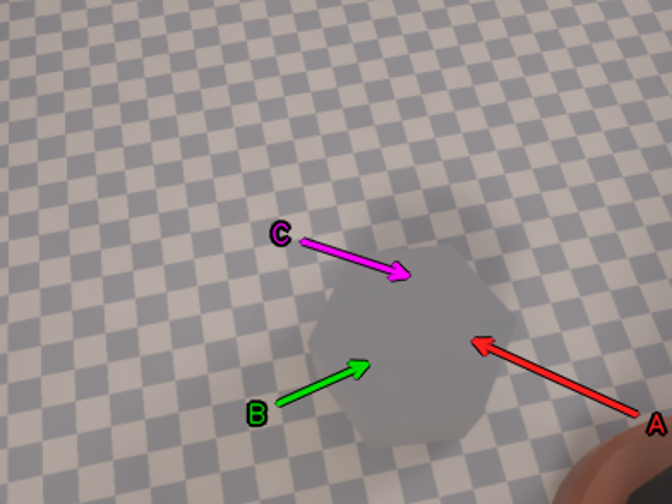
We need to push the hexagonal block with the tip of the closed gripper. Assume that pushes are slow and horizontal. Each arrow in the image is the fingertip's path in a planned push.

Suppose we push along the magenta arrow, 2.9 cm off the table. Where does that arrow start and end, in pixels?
From (303, 241) to (406, 275)

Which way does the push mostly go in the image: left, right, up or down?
right

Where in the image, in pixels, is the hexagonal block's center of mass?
(409, 350)

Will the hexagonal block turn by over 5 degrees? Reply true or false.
true
